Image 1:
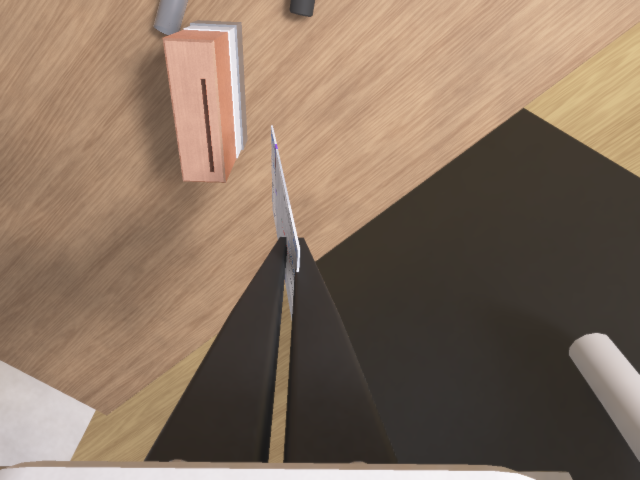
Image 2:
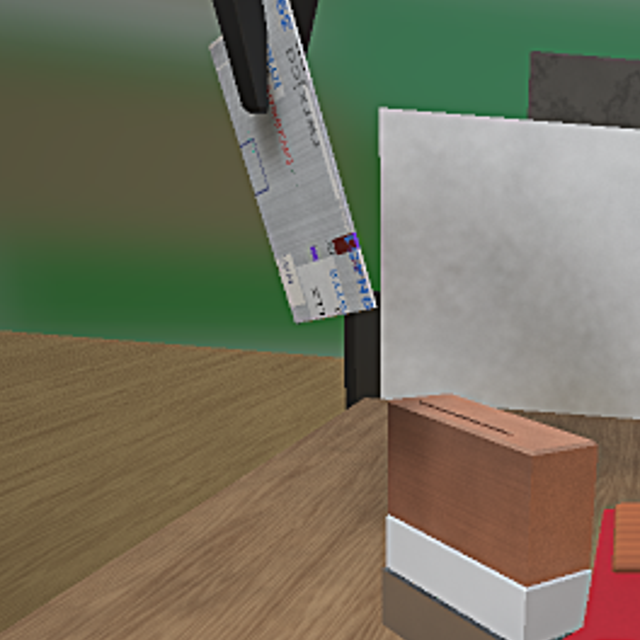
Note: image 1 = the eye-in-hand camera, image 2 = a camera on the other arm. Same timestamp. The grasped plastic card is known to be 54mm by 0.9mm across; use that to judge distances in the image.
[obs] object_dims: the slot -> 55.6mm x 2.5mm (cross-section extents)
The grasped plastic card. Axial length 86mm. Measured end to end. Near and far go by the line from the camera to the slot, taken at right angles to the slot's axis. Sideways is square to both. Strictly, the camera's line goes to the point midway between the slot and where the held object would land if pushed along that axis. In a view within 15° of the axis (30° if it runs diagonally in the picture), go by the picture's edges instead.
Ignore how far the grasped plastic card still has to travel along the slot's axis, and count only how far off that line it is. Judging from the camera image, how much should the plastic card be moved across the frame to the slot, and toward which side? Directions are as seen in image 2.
41 mm toward the right
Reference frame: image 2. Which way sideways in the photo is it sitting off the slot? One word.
left
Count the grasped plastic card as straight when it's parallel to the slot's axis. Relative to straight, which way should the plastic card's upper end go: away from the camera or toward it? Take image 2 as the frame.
Its upper end should go toward the camera.
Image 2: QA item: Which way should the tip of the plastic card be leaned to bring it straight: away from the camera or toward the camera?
The tip should be leaned 5° away from the camera.
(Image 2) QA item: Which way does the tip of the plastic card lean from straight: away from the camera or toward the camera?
The tip leans 5° toward the camera.
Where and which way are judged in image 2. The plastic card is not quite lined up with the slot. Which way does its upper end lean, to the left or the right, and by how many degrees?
To the left, 16°
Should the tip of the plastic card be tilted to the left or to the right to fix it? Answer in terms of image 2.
The tip should be tilted to the left.
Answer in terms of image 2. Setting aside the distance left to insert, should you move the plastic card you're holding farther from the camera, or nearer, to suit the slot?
Farther
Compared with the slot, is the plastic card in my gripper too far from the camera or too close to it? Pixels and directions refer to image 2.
It's too close to the camera.
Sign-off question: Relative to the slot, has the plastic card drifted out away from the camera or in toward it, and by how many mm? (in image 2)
In toward the camera, 12 mm
